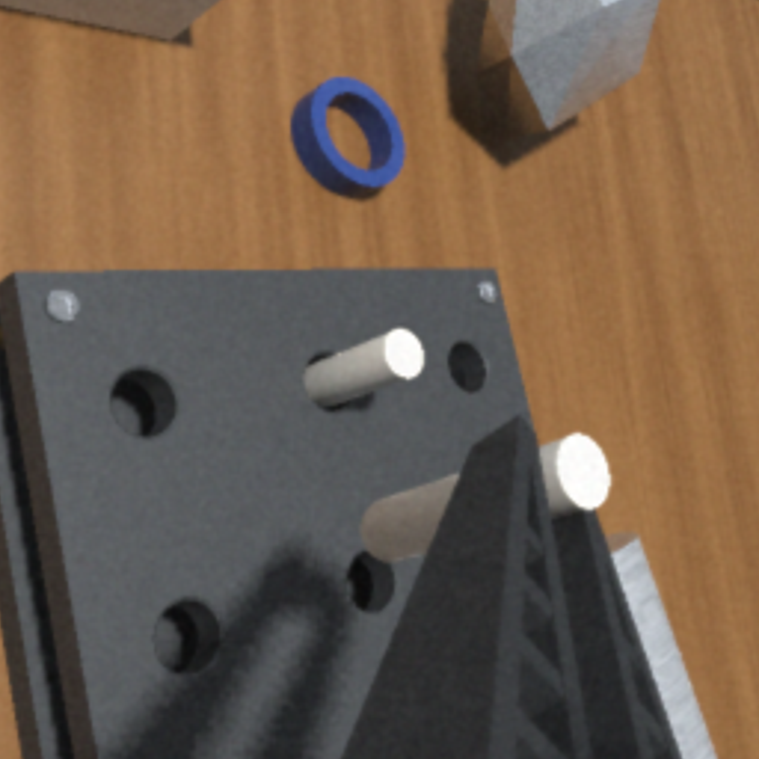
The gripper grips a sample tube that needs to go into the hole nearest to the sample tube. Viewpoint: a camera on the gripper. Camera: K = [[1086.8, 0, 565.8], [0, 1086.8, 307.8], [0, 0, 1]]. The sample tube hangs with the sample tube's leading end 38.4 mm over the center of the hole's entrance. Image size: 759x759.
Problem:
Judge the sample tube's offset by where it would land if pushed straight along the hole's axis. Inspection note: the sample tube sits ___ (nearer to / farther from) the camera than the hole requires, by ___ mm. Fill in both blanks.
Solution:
Farther from, 5.9 mm
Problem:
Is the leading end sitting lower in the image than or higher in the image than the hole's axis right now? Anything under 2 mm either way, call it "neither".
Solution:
Higher
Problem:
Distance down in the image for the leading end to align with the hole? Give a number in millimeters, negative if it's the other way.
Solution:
8.3
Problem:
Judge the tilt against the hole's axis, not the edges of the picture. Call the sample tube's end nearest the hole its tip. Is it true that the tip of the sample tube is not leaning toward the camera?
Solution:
Yes
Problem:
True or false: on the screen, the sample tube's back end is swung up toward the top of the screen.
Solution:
True
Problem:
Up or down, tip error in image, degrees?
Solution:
Down 2°
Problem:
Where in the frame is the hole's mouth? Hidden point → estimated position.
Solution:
(190, 636)
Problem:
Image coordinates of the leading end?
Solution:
(383, 531)
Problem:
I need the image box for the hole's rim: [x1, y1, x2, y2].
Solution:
[156, 599, 222, 673]
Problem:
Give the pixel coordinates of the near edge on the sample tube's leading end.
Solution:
(361, 536)
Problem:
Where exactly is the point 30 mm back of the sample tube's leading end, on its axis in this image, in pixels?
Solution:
(550, 481)
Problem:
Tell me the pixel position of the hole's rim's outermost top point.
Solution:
(185, 600)
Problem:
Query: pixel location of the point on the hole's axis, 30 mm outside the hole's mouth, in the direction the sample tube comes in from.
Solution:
(316, 613)
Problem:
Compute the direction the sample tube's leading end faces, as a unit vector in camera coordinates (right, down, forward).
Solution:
[-0.72, 0.31, 0.62]
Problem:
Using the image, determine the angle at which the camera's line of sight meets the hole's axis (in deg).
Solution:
31°
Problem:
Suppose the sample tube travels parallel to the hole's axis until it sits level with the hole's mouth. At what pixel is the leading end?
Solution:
(218, 571)
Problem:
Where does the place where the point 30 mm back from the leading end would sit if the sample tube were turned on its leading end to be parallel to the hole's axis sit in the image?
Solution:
(556, 490)
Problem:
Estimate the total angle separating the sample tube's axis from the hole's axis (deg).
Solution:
3°
